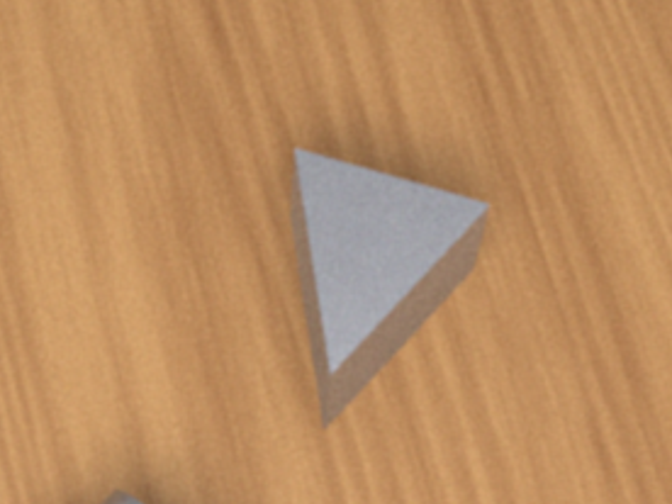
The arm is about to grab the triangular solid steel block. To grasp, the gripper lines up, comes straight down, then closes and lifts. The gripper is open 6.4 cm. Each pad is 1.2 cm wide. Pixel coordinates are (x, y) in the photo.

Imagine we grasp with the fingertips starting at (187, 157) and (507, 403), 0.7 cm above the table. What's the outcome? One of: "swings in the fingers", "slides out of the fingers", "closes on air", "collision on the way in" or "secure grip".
secure grip
